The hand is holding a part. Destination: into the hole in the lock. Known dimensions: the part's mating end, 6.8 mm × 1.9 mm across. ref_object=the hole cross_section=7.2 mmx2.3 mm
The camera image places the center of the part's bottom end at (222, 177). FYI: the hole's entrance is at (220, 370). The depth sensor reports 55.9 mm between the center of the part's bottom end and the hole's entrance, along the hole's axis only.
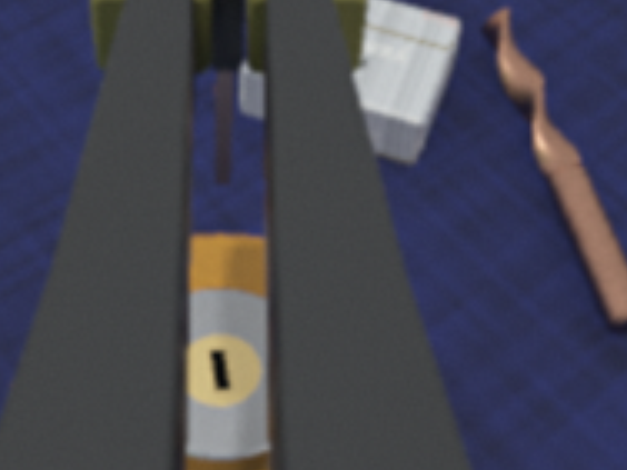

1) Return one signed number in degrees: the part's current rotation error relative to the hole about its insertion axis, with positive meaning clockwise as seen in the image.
8
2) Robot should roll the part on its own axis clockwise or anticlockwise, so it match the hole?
anticlockwise
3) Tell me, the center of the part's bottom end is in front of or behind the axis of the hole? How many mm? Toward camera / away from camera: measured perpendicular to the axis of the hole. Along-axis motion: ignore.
in front, 2.9 mm
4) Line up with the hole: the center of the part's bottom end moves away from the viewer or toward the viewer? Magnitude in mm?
away, 2.9 mm
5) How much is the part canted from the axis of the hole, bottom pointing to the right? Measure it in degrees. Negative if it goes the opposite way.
-1
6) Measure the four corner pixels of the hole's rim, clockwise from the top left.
(209, 351), (224, 349), (230, 389), (215, 391)
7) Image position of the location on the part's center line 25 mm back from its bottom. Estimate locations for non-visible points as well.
(225, 37)
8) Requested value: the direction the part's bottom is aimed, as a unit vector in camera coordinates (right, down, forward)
[-0.02, 0.74, 0.67]
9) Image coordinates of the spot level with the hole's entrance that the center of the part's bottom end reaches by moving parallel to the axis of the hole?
(221, 386)
